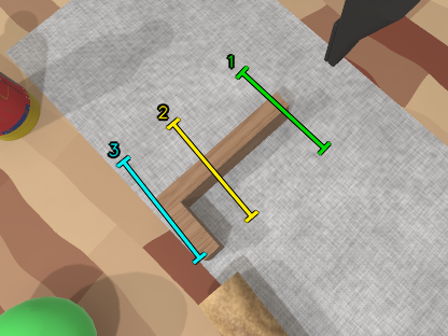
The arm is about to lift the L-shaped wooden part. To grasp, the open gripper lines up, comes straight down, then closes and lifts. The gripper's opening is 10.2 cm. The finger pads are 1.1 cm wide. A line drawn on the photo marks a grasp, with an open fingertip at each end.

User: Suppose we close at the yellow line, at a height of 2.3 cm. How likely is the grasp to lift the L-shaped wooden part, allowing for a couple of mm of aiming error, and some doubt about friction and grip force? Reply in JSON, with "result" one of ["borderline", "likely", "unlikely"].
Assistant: {"result": "likely"}
